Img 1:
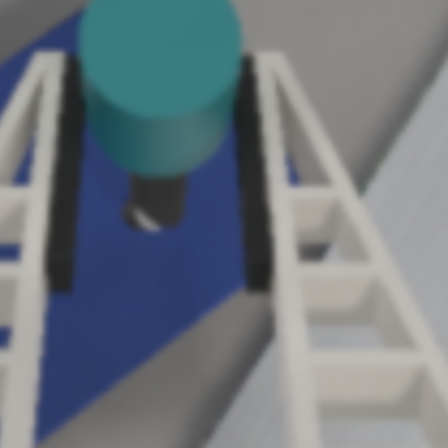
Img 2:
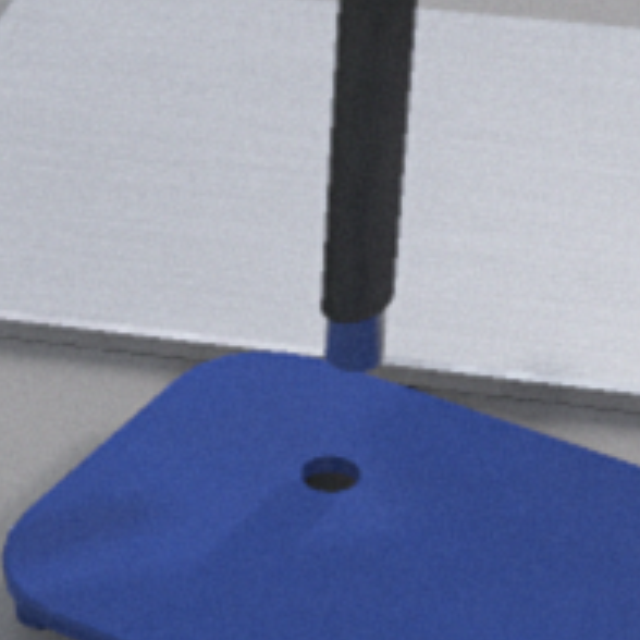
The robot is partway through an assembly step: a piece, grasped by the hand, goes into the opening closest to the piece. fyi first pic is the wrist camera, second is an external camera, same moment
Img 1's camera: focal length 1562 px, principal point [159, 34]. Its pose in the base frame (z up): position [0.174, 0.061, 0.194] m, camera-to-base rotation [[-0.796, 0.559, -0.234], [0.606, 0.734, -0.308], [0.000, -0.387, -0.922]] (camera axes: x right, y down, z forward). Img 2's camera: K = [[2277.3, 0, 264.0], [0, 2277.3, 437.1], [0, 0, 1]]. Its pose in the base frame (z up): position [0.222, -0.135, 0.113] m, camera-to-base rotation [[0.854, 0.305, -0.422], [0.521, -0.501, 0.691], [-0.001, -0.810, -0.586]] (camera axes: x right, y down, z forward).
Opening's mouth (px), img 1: [141, 211]
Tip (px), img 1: [156, 209]
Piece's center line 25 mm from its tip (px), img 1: [157, 155]
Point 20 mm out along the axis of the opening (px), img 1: [139, 165]
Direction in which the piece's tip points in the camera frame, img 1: [-0.01, 0.35, 0.94]
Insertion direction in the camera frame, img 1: [0.00, 0.39, 0.92]
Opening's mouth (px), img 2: [330, 474]
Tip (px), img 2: [353, 356]
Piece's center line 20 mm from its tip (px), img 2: [367, 159]
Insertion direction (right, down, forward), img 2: [0.00, 0.81, 0.59]
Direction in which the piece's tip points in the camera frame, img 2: [-0.03, 0.82, 0.57]
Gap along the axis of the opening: 11 mm
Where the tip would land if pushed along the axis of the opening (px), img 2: [351, 454]
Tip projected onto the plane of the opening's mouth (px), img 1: [156, 232]
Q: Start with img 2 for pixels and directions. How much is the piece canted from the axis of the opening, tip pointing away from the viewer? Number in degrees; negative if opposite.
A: -1
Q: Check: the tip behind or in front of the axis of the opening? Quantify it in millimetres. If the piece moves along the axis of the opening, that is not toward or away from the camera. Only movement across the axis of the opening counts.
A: 3 mm behind
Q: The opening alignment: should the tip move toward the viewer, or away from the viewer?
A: Toward
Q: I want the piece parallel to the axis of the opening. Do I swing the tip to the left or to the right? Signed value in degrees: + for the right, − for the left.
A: 2
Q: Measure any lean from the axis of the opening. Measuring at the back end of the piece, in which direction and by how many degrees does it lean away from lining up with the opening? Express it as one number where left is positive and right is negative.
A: -2°
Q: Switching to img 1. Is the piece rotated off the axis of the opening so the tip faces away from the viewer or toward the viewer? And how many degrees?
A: 2 degrees away
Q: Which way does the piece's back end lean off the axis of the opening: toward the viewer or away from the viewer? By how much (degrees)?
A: 2 degrees toward
